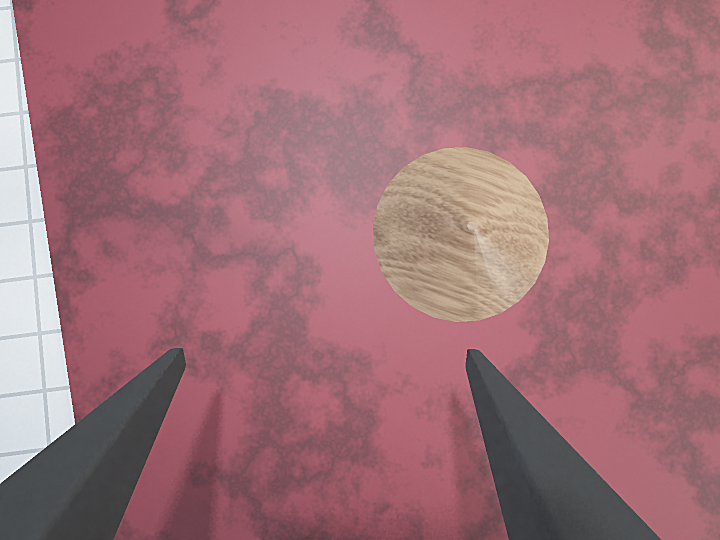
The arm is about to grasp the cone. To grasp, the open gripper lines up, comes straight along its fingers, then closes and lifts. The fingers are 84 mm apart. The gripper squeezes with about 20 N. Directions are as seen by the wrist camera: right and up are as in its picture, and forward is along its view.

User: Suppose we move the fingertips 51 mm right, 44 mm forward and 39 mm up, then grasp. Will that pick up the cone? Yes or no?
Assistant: No

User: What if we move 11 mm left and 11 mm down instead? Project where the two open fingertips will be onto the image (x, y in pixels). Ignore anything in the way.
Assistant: (149, 392) and (430, 393)

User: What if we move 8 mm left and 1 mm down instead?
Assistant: (157, 359) and (438, 360)
